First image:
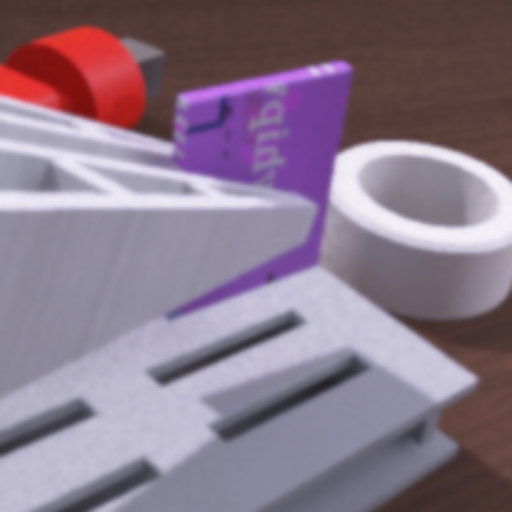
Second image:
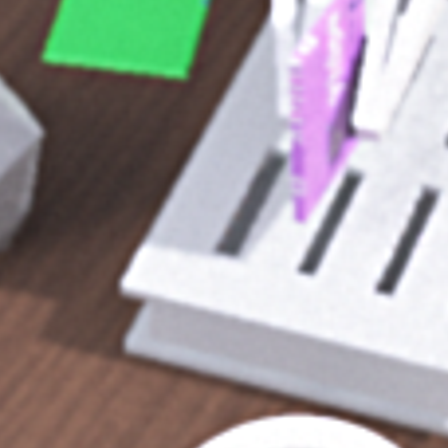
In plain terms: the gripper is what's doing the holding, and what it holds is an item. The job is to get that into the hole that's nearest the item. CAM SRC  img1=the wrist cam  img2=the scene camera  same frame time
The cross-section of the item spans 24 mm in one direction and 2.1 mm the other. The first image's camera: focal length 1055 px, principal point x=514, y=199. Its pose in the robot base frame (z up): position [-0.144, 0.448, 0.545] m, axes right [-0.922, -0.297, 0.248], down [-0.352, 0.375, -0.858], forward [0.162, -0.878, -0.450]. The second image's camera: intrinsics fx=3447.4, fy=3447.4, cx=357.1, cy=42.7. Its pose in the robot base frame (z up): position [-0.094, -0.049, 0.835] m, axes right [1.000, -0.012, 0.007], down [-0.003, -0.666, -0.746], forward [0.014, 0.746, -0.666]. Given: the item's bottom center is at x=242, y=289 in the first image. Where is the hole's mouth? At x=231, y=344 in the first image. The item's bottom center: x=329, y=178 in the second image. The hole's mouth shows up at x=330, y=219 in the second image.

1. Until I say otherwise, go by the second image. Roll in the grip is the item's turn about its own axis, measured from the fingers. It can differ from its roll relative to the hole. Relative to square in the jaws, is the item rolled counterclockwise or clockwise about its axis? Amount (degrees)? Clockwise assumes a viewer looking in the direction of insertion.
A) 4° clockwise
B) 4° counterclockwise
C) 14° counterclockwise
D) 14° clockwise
D

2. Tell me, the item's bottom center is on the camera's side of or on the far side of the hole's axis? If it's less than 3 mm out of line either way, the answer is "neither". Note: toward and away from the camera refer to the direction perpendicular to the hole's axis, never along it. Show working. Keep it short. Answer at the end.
The second image: bottom at x=329, y=178, hole at x=330, y=219
The first image: bottom at x=242, y=289, hole at x=231, y=344
Let g be the gap along the axis, d the offset away from the second image's camera, and s the offset to the right in the second image
s ≈ -0.1 mm
In the second image it looks 6.4 mm out along the axis: 0.71 g + 0.7 d = 6.4
In the first image it looks 7.5 mm out along the axis: 0.79 g - 0.55 d + 0.27 s = 7.5
Solving: g = 9.3 mm, d = -0.3 mm
Answer: neither

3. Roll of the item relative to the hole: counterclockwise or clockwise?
Clockwise

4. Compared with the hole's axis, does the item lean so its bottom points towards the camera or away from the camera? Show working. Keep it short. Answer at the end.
If it were straight, the item would be seen about 46° from end-on
It's seen about 50° from end-on
Its rear end leans 50 - 46 = 4° away from the camera, so its bottom points towards the camera
Answer: Towards
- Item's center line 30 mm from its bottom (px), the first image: x=268, y=94
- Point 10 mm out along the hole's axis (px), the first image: x=241, y=285
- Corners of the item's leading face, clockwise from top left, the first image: x=159, y=313, x=308, y=259, x=317, y=267, x=168, y=323
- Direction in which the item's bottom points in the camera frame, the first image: [-0.24, 0.83, 0.51]
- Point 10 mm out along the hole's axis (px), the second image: x=330, y=173
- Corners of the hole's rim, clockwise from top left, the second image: x=346, y=164, x=367, y=169, x=314, y=276, x=292, y=271
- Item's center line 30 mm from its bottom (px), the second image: x=328, y=25
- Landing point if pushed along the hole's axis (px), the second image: x=329, y=220
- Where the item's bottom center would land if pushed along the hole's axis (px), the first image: x=233, y=343
